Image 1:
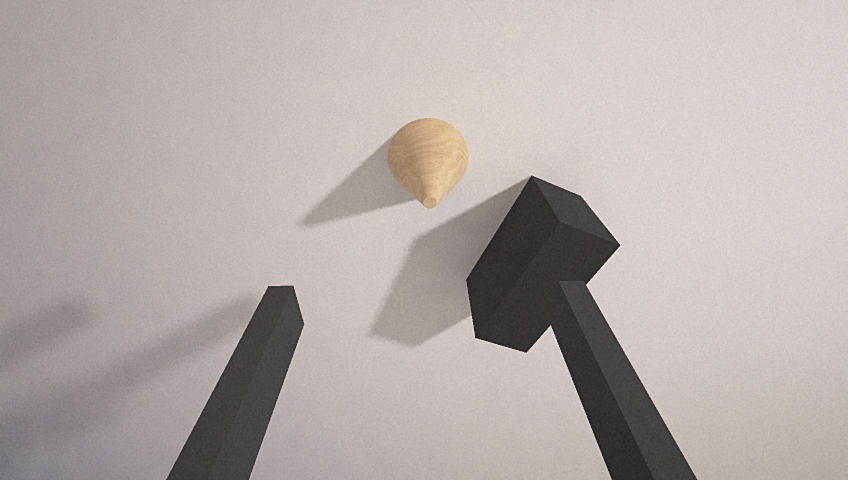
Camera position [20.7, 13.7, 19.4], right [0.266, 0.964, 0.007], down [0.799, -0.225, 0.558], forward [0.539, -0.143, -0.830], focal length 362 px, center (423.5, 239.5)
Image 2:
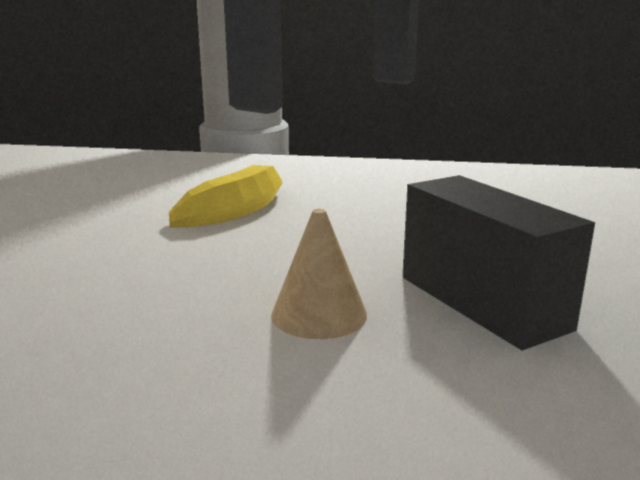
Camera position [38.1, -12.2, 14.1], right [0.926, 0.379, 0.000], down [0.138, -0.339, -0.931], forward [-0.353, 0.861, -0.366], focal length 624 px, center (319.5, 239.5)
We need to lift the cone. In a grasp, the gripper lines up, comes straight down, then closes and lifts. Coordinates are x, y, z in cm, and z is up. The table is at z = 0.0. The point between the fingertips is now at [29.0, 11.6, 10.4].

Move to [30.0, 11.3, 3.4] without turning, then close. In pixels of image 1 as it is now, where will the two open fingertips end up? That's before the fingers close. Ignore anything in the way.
[342, 223] and [507, 220]

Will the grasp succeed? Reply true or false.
false

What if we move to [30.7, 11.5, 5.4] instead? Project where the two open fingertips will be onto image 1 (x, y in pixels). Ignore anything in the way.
[345, 255] and [522, 252]

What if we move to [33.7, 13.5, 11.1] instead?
[396, 391] and [617, 387]
